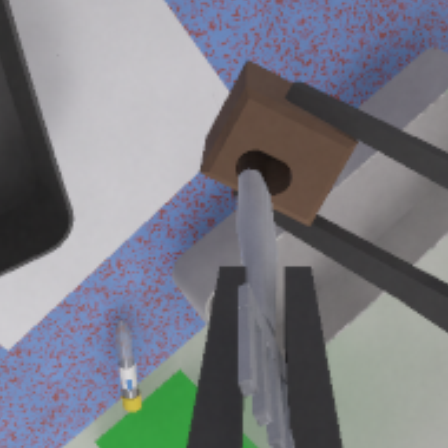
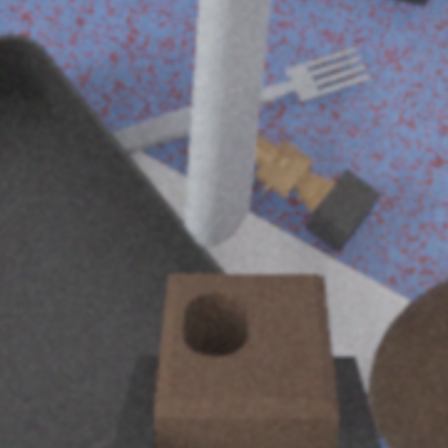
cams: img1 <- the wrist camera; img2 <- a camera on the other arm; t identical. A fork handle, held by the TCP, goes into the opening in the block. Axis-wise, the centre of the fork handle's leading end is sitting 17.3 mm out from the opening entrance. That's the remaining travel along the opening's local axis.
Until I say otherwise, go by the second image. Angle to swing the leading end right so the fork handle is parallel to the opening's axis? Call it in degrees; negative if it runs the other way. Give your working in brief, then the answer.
Leading end at (215, 236)
30 mm back along its center line: (228, 80)
If it were straight, that would be at (212, 81)
The difference has a component of 16.4 px right
At about 6.33 px/mm, that's 16.4 / 6.33 = 2.6 mm
Its tail end leans asin(2.6 / 30) = 5° that way, so its leading end points left
Answer: 5

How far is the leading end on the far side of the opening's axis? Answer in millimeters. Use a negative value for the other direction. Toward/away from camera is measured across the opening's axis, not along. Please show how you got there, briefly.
The second image: leading end at (215, 236), opening at (216, 323)
The first image: leading end at (254, 187), opening at (263, 172)
Let g be the gap along the axis, d the offset away from the second image's camera, and s the offset to the right in the second image
s ≈ 0.3 mm
In the second image it looks 15.2 mm out along the axis: 0.75 g + 0.66 d = 15.2
In the first image it looks -2.8 mm across the axis (right is positive): -0.9 d + 0.45 s = -2.8
Solving: g = 17.4 mm, d = 3.3 mm
Answer: 3.3

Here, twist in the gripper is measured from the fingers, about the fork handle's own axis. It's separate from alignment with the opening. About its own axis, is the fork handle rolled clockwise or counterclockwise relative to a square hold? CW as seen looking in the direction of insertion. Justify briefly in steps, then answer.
Across its leading end, its midline runs from (206, 231) to (225, 241)
Square in the fingers, that would run from (210, 229) to (221, 242)
So it's rolled about 23° counterclockwise
Answer: Counterclockwise

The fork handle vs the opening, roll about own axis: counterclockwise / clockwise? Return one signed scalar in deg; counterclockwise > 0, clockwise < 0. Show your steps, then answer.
Across its leading end, its midline runs from (206, 231) to (225, 241)
Matched to the opening, that would run from (203, 235) to (227, 236)
So it's rolled about 39° clockwise
Answer: -39
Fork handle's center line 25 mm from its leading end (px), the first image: (255, 212)
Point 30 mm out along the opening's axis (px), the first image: (264, 208)
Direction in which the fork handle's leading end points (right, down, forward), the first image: [-0.04, -0.12, 0.99]
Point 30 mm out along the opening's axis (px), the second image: (212, 185)
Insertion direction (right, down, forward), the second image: [0.00, 0.86, 0.51]
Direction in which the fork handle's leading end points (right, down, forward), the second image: [-0.09, 0.87, 0.49]
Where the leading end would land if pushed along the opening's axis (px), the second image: (217, 311)
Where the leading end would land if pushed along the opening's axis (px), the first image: (254, 167)

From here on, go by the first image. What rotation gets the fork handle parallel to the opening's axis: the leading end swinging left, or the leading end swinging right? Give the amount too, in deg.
1° right

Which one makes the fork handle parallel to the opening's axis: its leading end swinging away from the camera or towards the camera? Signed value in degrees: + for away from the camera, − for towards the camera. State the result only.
-5

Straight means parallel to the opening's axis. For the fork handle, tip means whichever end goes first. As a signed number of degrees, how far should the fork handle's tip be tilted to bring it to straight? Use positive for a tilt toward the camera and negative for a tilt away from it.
+5°
